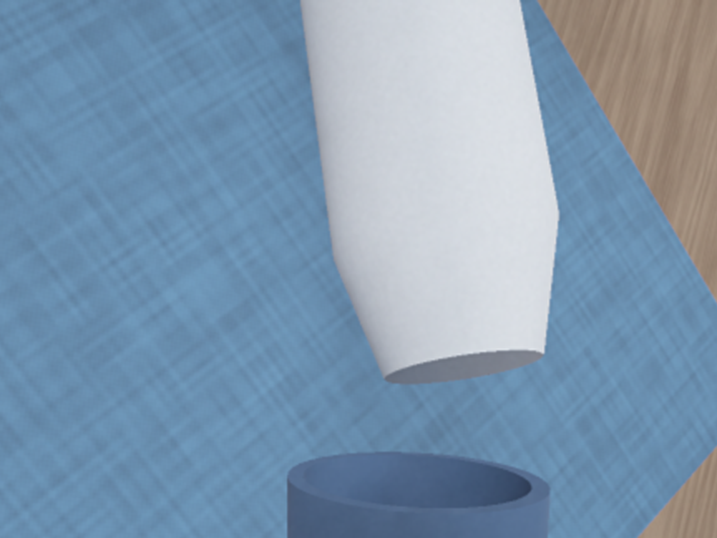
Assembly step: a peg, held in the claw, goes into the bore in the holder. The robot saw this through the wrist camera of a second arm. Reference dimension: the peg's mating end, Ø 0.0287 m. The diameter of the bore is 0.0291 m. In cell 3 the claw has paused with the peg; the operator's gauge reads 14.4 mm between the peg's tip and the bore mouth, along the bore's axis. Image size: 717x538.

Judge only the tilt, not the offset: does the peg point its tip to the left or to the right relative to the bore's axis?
right
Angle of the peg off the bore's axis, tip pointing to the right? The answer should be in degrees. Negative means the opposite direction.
10
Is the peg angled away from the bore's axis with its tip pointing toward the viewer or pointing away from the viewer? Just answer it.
toward
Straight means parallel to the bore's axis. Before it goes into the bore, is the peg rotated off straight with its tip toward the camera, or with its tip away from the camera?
It's rotated with its tip toward the camera.
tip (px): (461, 368)
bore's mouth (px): (413, 477)
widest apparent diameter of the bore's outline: 229 px
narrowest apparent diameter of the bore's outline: 52 px
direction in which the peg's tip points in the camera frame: [0.10, 0.98, -0.16]
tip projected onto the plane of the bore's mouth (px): (457, 478)
